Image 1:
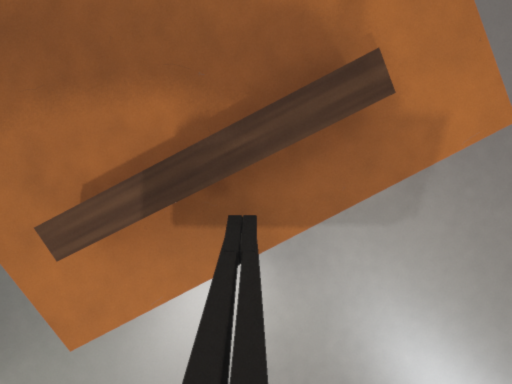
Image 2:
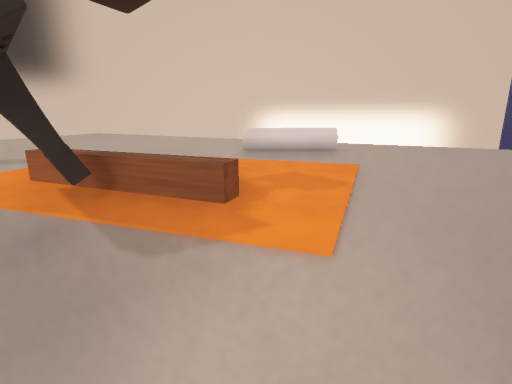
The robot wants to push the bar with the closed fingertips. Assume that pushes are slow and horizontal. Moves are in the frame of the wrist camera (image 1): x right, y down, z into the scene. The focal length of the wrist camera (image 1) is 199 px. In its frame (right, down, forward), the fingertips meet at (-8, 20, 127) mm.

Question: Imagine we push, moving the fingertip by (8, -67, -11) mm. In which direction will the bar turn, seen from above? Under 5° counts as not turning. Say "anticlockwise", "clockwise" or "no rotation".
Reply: anticlockwise

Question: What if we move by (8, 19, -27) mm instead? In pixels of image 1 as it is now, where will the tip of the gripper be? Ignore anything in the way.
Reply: (255, 268)

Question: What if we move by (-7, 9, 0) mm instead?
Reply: (232, 237)

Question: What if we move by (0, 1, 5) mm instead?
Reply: (243, 222)

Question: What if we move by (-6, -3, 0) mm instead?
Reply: (233, 218)

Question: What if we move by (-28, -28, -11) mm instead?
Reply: (194, 177)

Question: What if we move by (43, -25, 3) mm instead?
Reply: (308, 184)
